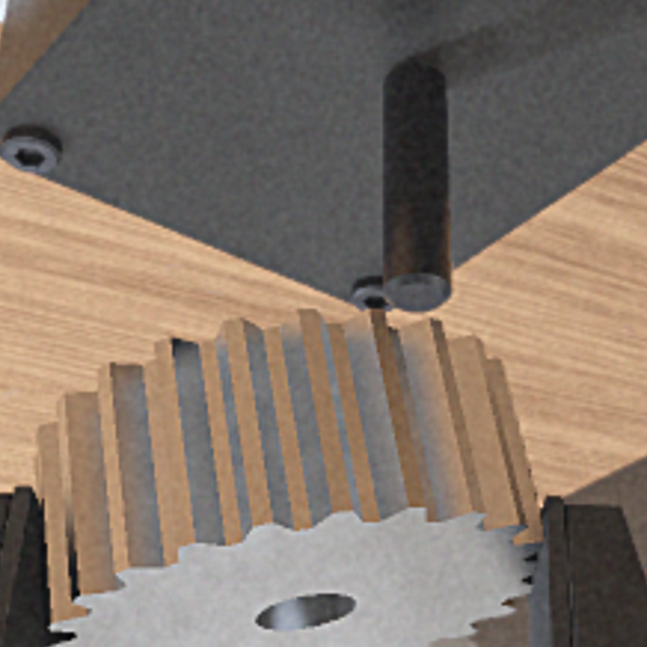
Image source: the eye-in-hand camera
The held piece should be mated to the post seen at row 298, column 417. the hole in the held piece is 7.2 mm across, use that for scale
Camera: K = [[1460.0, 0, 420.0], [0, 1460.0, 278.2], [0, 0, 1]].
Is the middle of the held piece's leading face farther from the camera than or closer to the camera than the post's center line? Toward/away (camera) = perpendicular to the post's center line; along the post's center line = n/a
Closer

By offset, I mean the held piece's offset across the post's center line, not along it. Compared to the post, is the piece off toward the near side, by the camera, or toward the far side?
Toward the near side, 16 mm.

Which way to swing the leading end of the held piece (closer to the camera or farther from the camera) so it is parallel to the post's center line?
Farther

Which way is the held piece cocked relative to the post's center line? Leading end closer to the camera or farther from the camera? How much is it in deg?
2.2 degrees closer

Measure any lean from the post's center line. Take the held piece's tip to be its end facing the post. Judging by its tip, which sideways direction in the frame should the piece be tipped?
Right

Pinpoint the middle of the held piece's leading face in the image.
(277, 429)

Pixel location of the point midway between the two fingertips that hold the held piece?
(294, 537)

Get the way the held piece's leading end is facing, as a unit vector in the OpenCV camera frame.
[-0.19, -0.85, 0.50]

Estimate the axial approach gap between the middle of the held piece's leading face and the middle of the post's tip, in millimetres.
22

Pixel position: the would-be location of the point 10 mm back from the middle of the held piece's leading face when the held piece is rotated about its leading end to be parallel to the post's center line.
(271, 555)

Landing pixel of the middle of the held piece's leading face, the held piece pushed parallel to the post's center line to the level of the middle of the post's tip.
(288, 195)
